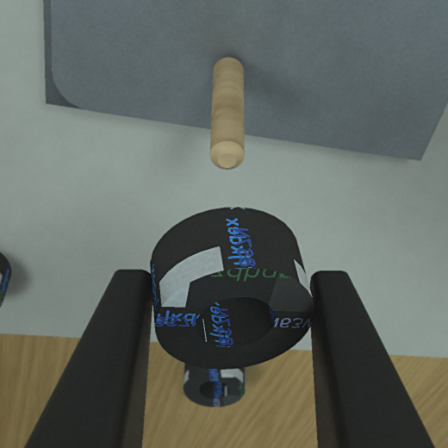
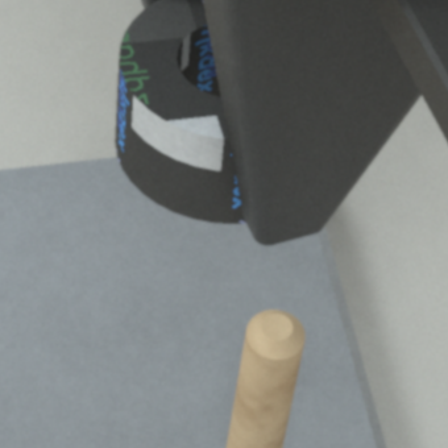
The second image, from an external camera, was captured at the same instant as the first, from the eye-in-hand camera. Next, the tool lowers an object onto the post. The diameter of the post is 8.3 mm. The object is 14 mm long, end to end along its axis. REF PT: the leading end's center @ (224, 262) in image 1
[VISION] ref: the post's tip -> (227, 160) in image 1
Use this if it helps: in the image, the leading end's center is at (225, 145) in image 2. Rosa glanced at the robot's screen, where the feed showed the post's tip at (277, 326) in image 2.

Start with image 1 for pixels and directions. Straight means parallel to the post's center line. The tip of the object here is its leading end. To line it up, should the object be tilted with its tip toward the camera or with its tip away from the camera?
Tilt it 1.9° with its tip away from the camera.
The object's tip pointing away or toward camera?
toward
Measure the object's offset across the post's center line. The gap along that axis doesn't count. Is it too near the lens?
Yes
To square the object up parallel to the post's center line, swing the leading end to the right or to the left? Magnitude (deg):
right, 7.9 deg
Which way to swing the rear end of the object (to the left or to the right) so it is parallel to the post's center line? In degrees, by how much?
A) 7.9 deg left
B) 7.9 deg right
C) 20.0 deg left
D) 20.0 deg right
A
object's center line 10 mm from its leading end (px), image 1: (232, 304)
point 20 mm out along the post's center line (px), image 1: (226, 216)
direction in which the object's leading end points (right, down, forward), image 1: [-0.13, -0.77, 0.63]
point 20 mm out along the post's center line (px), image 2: (292, 243)
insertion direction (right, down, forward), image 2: [-0.06, 0.59, 0.80]
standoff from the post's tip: 46.0 mm
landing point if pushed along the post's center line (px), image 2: (196, 349)
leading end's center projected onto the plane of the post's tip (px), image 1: (227, 116)
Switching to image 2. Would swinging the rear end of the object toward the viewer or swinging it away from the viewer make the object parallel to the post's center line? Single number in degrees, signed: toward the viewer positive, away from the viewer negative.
7.9
